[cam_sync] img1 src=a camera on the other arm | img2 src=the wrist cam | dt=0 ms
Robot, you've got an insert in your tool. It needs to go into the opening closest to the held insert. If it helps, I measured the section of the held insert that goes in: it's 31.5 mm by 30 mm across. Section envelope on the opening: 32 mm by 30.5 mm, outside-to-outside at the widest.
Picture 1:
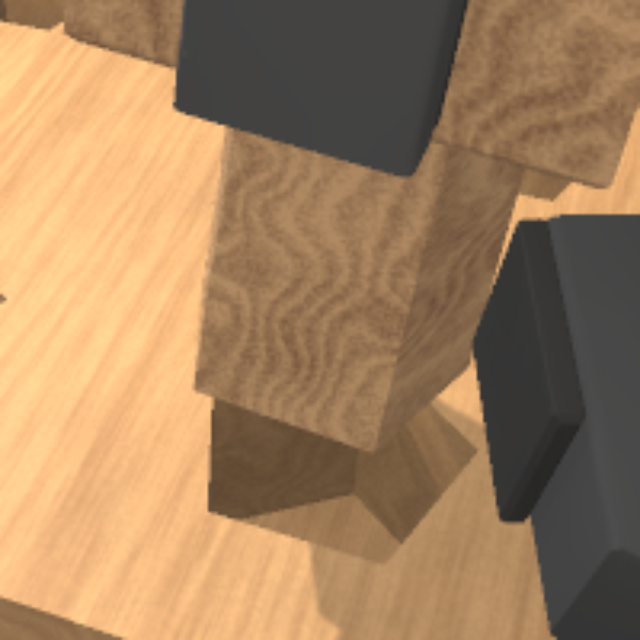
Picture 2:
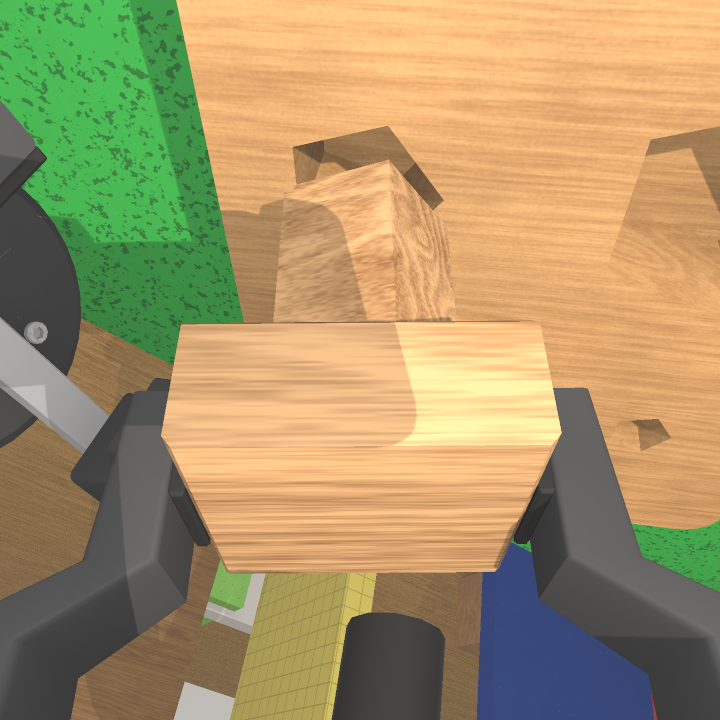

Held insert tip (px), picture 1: [318, 348]
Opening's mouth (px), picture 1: [329, 445]
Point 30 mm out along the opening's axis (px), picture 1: [344, 248]
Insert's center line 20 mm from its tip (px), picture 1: [350, 195]
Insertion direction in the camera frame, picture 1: [0.02, 0.79, 0.61]
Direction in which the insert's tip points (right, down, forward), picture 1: [-0.10, 0.85, 0.52]
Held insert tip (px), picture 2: [359, 227]
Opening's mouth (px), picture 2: [361, 193]
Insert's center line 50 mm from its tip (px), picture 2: [361, 463]
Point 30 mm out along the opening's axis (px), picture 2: [336, 296]
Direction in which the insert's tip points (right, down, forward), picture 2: [-0.01, -0.82, 0.58]
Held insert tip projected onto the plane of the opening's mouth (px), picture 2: [369, 184]
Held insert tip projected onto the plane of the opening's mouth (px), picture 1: [313, 429]
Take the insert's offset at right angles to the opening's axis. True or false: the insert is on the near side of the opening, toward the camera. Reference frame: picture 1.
False
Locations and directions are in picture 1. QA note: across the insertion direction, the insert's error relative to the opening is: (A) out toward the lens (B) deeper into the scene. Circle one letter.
B
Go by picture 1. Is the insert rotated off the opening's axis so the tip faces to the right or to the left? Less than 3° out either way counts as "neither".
Left
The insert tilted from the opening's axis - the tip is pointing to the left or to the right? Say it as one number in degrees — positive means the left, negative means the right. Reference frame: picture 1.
6.3
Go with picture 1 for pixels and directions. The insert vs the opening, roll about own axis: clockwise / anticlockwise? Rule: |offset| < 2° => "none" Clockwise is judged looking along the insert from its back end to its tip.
none
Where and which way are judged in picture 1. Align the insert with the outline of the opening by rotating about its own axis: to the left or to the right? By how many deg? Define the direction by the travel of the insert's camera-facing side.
Right, 1.0°
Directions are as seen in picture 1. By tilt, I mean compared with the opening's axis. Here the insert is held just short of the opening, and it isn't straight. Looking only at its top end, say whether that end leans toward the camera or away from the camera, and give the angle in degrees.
Away from the camera, 7.6°
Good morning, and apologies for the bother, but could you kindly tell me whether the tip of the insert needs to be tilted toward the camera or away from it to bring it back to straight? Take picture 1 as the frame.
Away
